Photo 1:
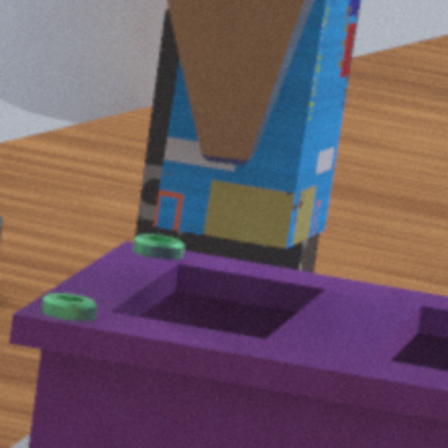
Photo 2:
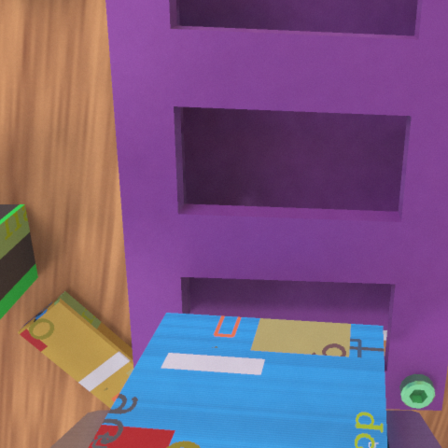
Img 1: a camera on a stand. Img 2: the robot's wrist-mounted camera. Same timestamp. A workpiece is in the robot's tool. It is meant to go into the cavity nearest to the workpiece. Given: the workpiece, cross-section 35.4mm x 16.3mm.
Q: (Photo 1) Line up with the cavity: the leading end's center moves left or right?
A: Left
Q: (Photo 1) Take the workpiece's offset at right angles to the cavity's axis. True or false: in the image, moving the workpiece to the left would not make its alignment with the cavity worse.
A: True
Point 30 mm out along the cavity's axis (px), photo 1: (253, 61)
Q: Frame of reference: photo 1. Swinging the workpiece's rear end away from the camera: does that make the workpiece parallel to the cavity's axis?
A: No
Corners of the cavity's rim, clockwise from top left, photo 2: (180, 276), (395, 284), (387, 371), (184, 365)
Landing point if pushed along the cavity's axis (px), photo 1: (231, 299)
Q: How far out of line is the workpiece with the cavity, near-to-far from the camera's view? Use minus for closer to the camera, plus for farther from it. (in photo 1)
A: +1.3 mm
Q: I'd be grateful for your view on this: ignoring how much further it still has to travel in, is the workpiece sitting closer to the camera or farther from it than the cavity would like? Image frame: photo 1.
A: farther
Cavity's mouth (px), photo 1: (220, 300)
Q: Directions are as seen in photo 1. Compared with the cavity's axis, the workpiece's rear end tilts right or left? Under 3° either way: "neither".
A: neither
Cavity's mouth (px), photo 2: (287, 325)
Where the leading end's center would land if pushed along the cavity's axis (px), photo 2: (279, 320)
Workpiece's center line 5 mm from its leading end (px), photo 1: (247, 188)
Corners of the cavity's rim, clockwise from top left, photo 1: (109, 311), (178, 263), (325, 289), (265, 339)
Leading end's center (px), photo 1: (241, 228)
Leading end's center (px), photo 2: (274, 360)
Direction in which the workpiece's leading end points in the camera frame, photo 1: [-0.15, 0.97, 0.17]
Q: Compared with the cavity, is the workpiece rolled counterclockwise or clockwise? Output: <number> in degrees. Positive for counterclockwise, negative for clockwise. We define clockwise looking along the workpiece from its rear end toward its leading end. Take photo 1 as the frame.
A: 3
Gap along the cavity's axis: 9.0 mm
